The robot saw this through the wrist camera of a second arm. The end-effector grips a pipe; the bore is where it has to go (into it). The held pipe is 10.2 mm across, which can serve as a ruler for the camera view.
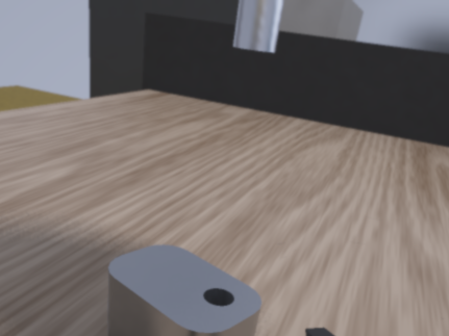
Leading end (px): [254, 49]
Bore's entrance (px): [218, 296]
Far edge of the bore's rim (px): [220, 288]
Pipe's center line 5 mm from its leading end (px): [257, 26]
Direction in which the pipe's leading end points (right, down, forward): [-0.12, 0.88, 0.46]
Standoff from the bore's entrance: 74.9 mm
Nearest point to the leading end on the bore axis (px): [257, 49]
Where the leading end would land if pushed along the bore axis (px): [215, 303]
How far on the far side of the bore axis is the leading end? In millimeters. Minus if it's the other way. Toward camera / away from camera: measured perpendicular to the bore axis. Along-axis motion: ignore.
-4.2
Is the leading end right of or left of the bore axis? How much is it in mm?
Left, 0.8 mm
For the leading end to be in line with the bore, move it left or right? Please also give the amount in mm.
Right, 0.8 mm
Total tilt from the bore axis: 0°
